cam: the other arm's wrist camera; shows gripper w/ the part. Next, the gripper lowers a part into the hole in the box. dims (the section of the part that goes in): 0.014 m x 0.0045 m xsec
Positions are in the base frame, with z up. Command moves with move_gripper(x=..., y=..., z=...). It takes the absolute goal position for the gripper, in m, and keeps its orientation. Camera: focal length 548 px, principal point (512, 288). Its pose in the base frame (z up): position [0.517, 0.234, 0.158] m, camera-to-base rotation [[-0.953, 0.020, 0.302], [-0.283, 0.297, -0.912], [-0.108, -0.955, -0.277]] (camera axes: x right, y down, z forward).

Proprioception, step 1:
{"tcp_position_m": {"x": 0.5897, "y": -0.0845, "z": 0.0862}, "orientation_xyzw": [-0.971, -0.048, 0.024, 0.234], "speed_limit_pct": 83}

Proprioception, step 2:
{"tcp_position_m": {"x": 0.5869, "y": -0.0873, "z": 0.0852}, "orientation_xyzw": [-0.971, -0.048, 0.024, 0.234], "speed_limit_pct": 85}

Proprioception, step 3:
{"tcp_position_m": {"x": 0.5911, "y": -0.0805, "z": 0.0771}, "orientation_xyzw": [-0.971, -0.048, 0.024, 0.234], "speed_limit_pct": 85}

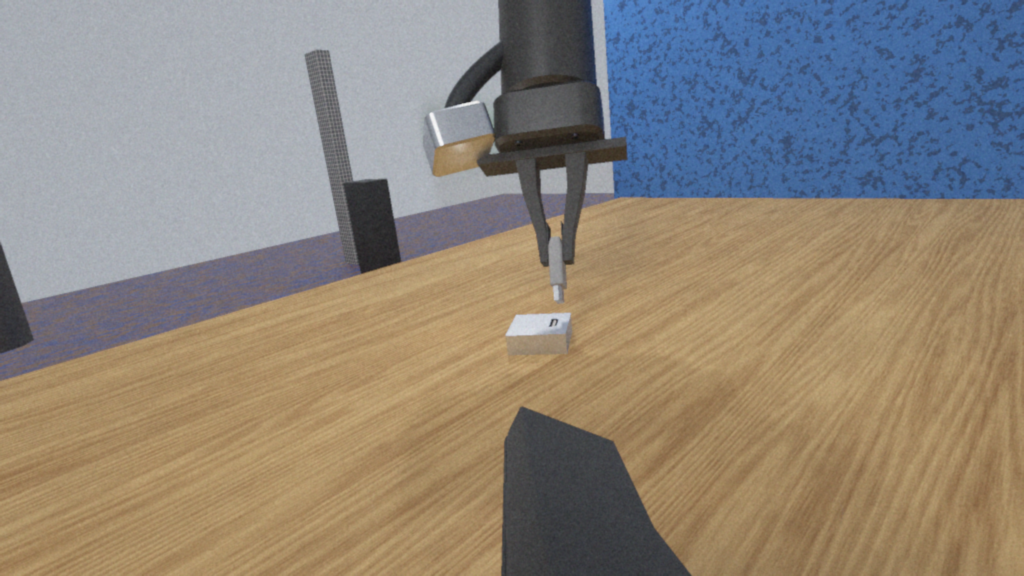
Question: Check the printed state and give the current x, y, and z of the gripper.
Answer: {"x": 0.5911, "y": -0.0805, "z": 0.0771}
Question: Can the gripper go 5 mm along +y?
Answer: move_gripper(x=0.5911, y=-0.0755, z=0.0771)
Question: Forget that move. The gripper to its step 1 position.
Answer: move_gripper(x=0.5897, y=-0.0845, z=0.0862)
